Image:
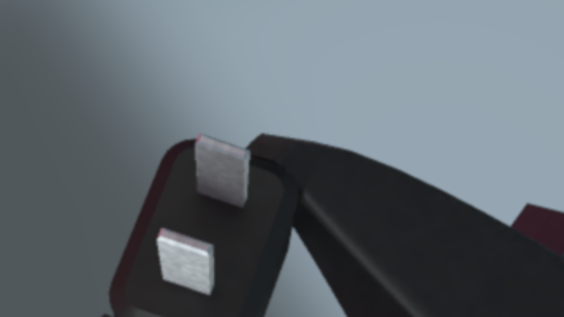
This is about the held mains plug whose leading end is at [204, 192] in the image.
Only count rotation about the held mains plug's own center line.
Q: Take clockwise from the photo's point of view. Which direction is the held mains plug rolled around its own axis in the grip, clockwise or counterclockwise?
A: Counterclockwise
